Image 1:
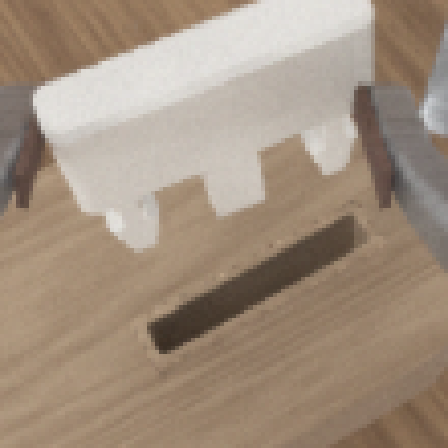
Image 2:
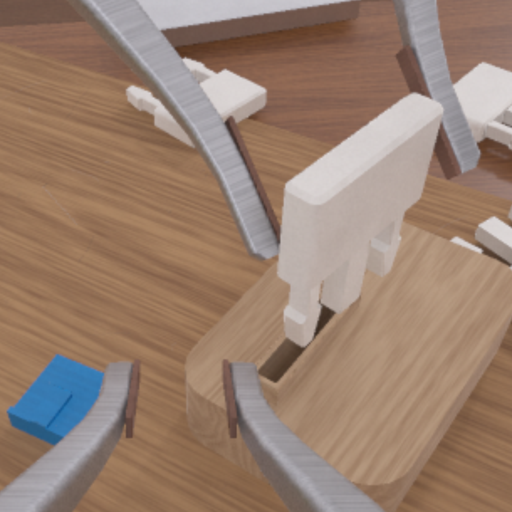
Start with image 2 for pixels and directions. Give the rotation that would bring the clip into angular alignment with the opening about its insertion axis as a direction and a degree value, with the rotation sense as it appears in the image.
anticlockwise 7 deg
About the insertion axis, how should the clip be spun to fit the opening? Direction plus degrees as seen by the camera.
CCW 7°
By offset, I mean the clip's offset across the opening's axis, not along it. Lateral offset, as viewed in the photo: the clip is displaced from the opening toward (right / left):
Right
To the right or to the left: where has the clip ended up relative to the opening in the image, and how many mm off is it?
To the right, 6.5 mm
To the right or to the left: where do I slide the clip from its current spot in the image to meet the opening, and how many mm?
To the left, 6.5 mm
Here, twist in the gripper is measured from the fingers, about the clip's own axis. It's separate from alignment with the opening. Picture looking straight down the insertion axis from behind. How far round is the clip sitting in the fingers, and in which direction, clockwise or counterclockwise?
21° counterclockwise
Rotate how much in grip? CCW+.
-21°
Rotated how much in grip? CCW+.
+21°
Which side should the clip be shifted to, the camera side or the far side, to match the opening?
The far side, 5.1 mm.
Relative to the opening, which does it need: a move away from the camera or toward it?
away
